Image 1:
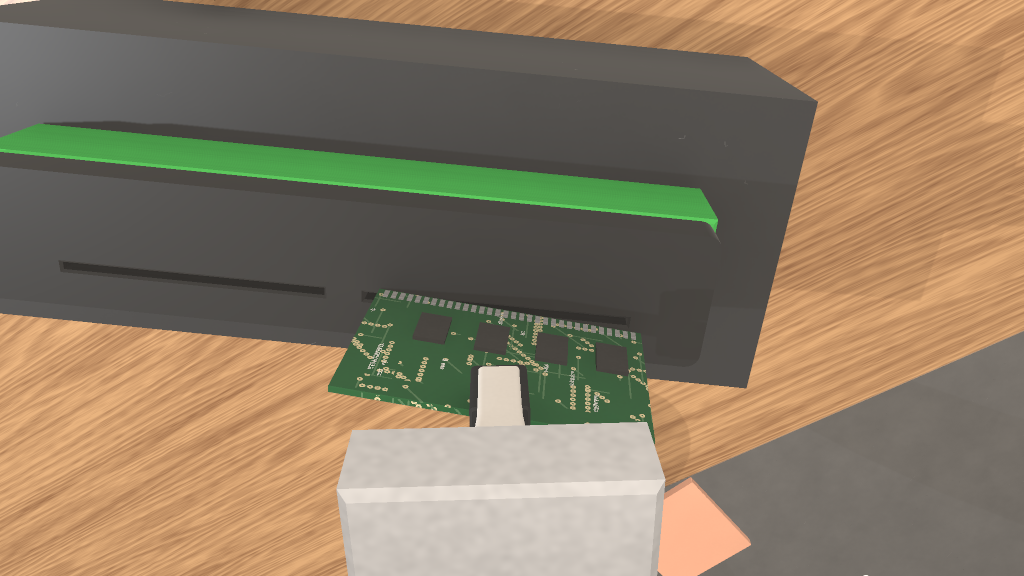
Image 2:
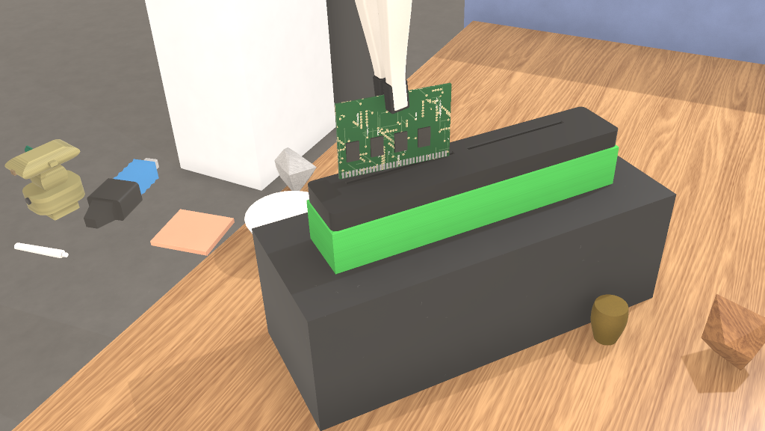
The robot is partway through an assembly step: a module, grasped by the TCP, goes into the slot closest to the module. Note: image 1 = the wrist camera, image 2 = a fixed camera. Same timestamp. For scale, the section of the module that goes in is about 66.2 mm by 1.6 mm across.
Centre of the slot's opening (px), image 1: (495,309)
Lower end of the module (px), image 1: (509,313)
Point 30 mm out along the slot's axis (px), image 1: (486,370)
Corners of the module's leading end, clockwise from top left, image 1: (384,289), (635,332), (634,337), (384,294)
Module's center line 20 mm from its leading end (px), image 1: (502,354)
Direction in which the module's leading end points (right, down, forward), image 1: [0.08, -0.44, 0.89]
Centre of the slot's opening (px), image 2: (401,167)
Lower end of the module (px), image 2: (395,166)
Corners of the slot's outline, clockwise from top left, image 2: (347,181), (450,152), (452,153), (348,183)
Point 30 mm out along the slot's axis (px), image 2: (400,119)
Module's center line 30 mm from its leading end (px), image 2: (394,117)
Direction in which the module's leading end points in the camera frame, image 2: [0.02, 0.84, 0.53]
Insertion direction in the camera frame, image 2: [0.03, 0.82, 0.57]
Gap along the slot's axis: 1.1 mm
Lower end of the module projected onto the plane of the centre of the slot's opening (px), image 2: (395,168)
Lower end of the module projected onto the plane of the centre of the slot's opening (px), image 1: (509,311)
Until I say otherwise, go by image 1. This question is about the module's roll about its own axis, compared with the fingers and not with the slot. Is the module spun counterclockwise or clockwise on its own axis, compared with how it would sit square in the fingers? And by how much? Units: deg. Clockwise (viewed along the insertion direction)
Clockwise, 9°
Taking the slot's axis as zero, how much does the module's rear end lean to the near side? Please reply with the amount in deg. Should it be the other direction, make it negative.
-2
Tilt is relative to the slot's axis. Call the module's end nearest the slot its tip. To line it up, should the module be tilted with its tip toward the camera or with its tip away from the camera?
Tilt it 2° with its tip away from the camera.
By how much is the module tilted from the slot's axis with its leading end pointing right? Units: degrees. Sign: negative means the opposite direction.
2
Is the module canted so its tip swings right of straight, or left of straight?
Right
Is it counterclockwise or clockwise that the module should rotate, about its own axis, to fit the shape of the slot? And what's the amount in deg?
Counterclockwise, 4°
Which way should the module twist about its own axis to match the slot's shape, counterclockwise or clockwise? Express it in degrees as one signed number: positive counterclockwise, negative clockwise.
4
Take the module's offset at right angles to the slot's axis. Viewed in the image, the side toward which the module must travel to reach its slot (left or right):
Left
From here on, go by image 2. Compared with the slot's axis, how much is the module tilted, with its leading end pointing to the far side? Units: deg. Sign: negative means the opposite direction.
-3
